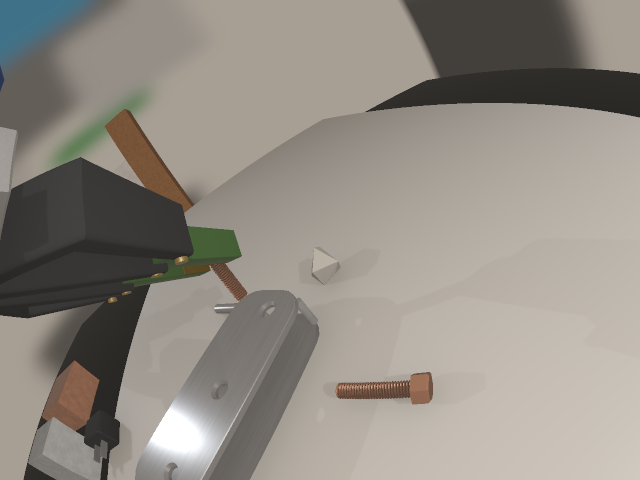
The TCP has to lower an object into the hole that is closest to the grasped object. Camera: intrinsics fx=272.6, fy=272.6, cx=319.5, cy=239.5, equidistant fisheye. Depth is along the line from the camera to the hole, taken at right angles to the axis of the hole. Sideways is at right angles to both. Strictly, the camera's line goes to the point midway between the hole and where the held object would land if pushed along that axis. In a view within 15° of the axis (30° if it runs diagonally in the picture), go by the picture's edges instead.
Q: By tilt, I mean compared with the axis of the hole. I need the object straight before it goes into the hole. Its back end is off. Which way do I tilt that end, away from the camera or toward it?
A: Toward the camera.

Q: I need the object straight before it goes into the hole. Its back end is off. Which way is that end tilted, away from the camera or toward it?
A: Away from the camera.

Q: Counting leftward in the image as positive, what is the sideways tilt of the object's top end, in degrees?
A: -4°

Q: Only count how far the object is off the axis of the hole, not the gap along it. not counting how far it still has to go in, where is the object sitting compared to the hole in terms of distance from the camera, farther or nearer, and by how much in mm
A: farther, 5 mm

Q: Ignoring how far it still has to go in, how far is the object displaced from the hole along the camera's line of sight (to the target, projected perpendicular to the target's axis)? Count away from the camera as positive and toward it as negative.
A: +5 mm

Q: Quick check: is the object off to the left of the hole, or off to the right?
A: It's off to the left.

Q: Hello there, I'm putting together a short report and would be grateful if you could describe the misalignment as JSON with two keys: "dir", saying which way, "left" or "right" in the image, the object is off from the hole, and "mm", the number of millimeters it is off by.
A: {"dir": "left", "mm": 5}
